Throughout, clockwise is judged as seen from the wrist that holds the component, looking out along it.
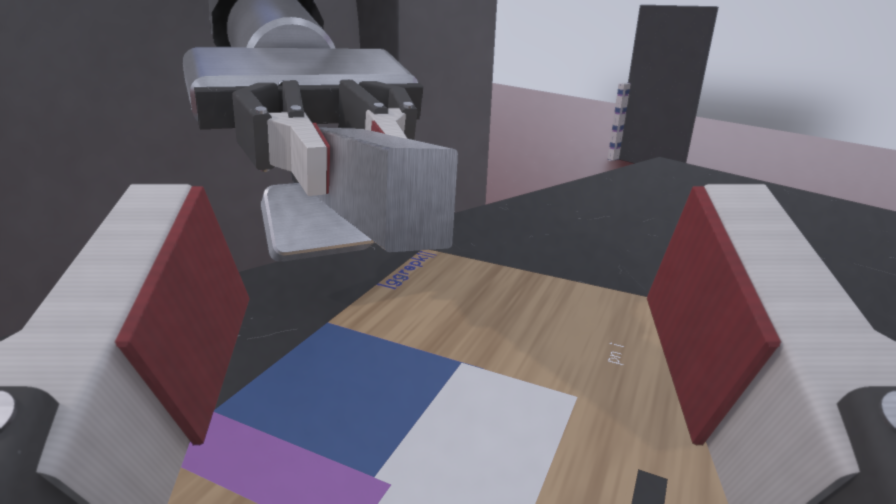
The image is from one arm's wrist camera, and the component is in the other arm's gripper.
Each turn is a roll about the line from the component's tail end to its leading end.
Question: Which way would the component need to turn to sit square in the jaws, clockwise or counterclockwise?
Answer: Clockwise
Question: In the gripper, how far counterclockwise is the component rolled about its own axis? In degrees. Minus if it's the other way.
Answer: 5
